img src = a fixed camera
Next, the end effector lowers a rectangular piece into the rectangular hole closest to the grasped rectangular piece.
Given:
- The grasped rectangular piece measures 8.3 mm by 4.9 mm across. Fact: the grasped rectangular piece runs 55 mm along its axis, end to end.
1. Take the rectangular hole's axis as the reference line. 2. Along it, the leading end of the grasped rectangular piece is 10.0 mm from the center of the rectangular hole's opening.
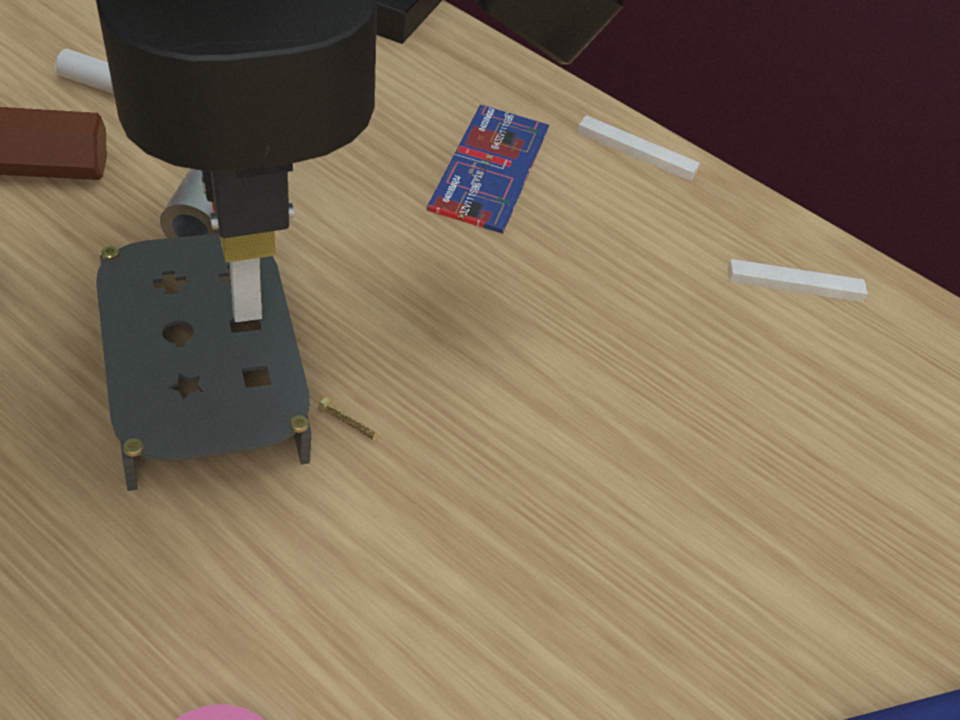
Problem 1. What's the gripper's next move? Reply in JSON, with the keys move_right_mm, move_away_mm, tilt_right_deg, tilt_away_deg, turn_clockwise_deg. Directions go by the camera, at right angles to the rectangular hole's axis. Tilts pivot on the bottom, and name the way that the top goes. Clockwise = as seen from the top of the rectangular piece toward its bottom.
{"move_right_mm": -0.8, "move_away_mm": 6.1, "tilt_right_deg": 1, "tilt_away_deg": -10, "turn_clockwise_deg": 1}

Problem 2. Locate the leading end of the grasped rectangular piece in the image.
x=247, y=316

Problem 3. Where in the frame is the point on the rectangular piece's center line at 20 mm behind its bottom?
x=244, y=263

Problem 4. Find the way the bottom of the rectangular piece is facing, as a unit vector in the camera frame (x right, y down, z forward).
[-0.09, 0.78, 0.62]

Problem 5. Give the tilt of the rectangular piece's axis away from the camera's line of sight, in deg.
53.9 deg

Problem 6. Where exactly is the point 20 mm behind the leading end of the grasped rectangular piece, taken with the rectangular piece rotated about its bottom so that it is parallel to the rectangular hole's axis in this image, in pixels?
x=246, y=271
